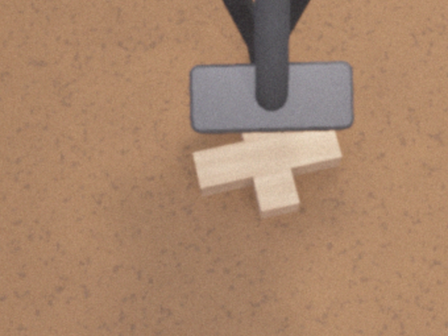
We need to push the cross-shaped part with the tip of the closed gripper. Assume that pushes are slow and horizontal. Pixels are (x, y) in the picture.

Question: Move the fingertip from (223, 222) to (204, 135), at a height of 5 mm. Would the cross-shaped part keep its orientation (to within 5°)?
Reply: No.

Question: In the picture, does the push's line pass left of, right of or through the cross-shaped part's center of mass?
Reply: Left of it
